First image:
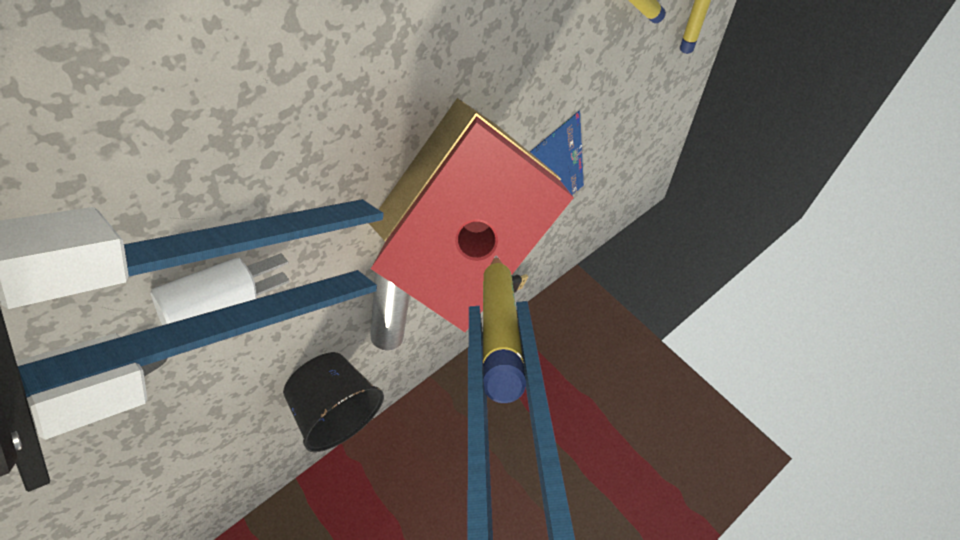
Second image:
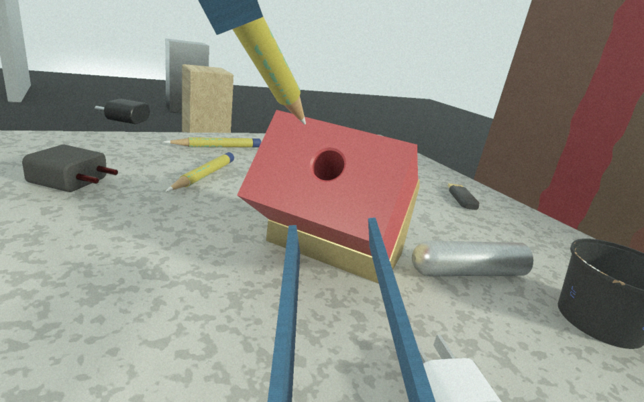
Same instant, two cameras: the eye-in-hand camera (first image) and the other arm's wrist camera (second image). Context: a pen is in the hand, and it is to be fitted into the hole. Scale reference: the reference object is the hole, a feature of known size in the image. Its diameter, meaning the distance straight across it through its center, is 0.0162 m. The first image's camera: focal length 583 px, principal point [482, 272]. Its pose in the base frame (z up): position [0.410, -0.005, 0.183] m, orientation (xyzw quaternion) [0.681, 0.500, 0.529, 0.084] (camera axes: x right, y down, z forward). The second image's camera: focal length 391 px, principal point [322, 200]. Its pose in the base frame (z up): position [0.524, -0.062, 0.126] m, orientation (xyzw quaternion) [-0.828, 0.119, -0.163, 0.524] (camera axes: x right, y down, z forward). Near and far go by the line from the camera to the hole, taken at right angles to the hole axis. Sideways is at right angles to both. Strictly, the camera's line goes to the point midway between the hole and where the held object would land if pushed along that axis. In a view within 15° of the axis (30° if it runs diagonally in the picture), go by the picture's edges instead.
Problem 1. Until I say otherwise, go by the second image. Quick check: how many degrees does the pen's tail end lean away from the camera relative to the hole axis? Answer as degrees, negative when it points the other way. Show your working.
Leading end at [304, 123]
50 mm back along its center line: [260, 45]
If it were straight, that would be at [260, 43]
The difference has a component of 1.7 px toward the camera
At about 2.41 px/mm, that's 1.7 / 2.41 = 0.7 mm
Its tail end leans asin(0.7 / 50) = 1° that way, so its leading end points away from the camera
=> -1

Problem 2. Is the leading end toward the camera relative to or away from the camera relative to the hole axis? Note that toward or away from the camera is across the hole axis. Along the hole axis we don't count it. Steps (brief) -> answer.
The second image: leading end at [304, 123], hole at [327, 164]
The first image: leading end at [496, 256], hole at [476, 240]
Let g be the gap along the axis, d the offset away from the second image's camera, and s the offset to the right in the second image
s ≈ -0.1 mm
In the second image it looks 20.1 mm out along the axis: 0.46 g + 0.89 d = 20.1
In the first image it looks 7.4 mm across the axis (right is positive): 0.98 d + 0.2 s = 7.4
Solving: g = 29.0 mm, d = 7.6 mm
=> away
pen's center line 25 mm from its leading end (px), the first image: [497, 278]
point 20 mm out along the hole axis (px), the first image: [476, 253]
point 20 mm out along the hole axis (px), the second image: [317, 146]
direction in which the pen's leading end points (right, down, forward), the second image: [0.23, 0.30, 0.92]
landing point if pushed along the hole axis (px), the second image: [320, 152]
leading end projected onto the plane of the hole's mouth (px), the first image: [493, 236]
